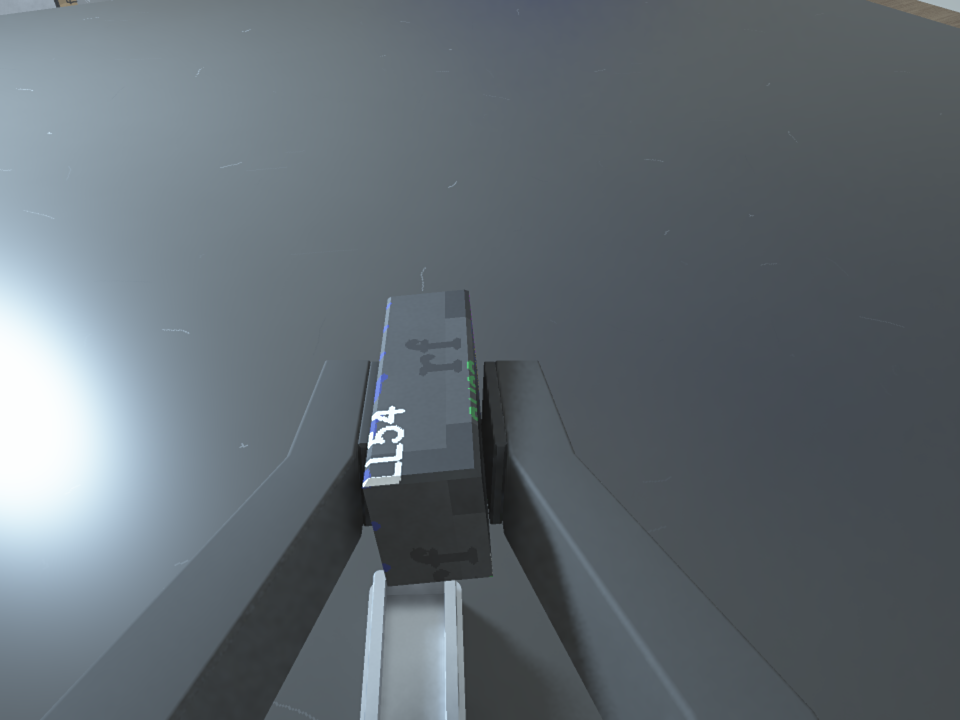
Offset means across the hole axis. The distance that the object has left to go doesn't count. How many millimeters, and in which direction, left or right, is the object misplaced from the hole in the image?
7 mm, right
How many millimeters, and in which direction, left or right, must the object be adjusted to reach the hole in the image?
7 mm, left
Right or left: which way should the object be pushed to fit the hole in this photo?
It should be pushed to the left.
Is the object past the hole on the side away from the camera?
Yes
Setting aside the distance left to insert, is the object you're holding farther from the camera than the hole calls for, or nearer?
Farther
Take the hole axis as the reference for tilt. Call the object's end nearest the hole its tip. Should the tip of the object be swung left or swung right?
It should be swung left.
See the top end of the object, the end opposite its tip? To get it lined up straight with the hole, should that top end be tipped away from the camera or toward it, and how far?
Toward the camera, 9.4 degrees.
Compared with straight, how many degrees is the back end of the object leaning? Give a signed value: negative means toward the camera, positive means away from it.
+9.4°
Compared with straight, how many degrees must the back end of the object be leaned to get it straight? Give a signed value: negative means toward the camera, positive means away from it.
-9.4°
